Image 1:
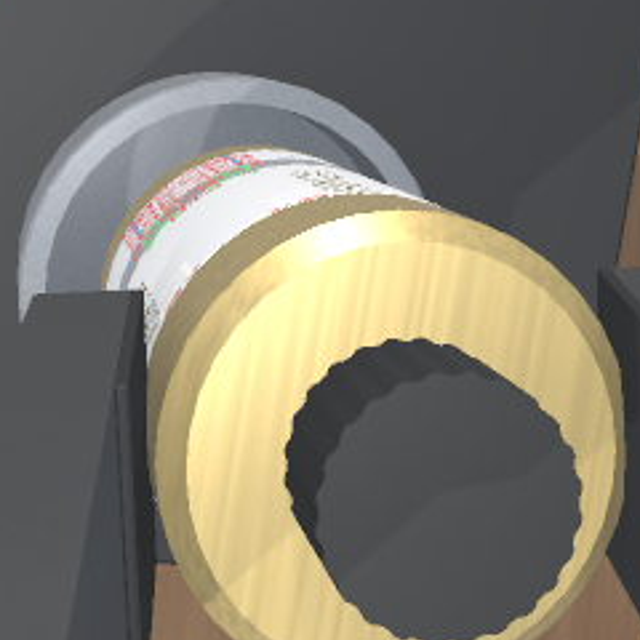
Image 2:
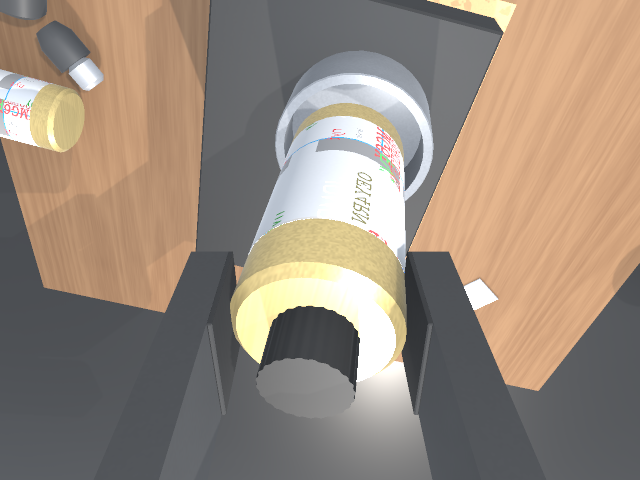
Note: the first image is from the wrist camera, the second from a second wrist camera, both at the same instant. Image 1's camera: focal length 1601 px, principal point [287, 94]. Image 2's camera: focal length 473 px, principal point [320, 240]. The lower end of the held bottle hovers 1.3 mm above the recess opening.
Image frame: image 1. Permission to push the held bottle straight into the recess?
Yes. It's lined up and straight, so slide it straight in.
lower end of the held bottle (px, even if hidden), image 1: [250, 293]
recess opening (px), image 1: [235, 291]
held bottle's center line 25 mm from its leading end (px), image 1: [285, 331]
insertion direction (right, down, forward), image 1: [-0.17, -0.04, 0.98]
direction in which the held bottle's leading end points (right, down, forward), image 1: [-0.17, -0.04, 0.98]
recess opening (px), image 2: [352, 152]
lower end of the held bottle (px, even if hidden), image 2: [347, 153]
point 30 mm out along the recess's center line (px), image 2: [344, 203]
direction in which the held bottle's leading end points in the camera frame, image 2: [0.13, -0.61, 0.78]
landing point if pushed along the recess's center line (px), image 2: [347, 152]
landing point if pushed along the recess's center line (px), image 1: [248, 291]
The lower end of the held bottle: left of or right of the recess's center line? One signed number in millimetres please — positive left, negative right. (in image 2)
+2
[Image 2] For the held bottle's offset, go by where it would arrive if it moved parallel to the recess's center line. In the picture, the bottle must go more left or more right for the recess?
More right
